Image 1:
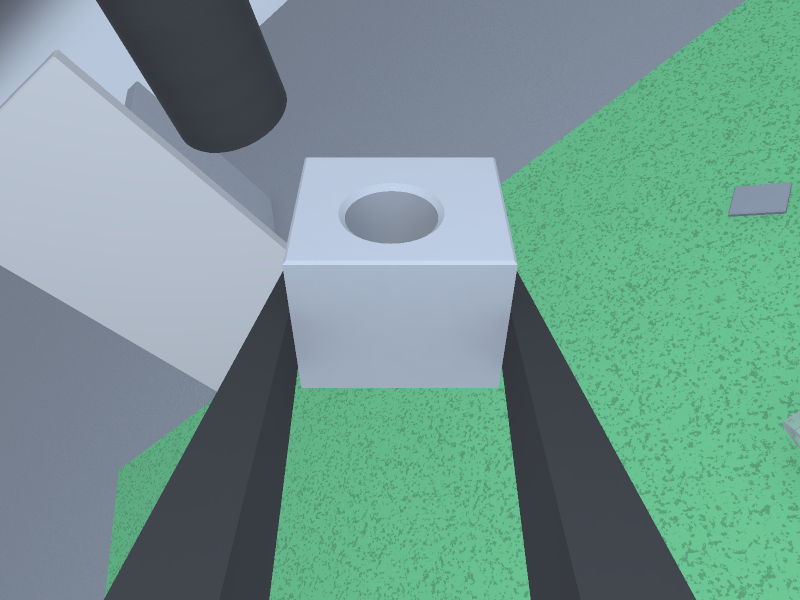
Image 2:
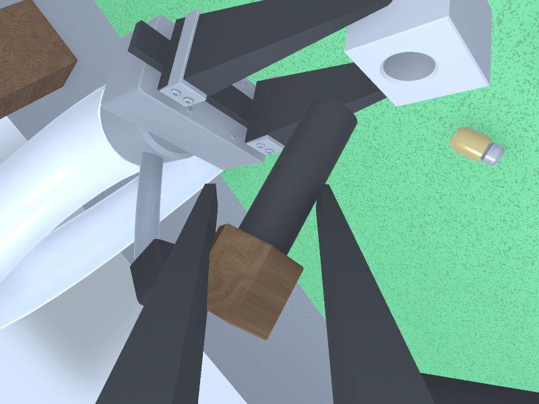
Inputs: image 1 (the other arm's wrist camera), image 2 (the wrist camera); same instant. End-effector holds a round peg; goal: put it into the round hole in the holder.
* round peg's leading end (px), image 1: [232, 110]
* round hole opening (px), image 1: [391, 211]
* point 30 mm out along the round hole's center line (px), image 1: [390, 68]
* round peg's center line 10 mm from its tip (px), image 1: [206, 59]
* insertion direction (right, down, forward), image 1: [0.00, 0.74, 0.67]
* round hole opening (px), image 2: [408, 69]
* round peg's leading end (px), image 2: [333, 112]
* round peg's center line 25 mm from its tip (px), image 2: [300, 173]
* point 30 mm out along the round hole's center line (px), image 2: [402, 139]
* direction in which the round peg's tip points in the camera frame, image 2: [0.48, -0.86, 0.20]
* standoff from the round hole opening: 2.88 cm
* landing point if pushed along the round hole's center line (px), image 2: [343, 43]
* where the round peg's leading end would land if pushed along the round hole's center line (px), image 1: [258, 253]

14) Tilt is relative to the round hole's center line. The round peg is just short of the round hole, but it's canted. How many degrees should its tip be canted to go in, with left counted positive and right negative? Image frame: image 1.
+12°

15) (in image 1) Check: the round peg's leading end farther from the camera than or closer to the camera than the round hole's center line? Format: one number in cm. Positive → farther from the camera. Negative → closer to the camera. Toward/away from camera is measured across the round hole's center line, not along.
-1.03

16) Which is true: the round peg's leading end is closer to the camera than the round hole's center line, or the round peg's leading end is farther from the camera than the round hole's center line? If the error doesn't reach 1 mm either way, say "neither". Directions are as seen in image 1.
closer

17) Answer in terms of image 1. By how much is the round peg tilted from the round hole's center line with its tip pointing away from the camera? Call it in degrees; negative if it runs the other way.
15
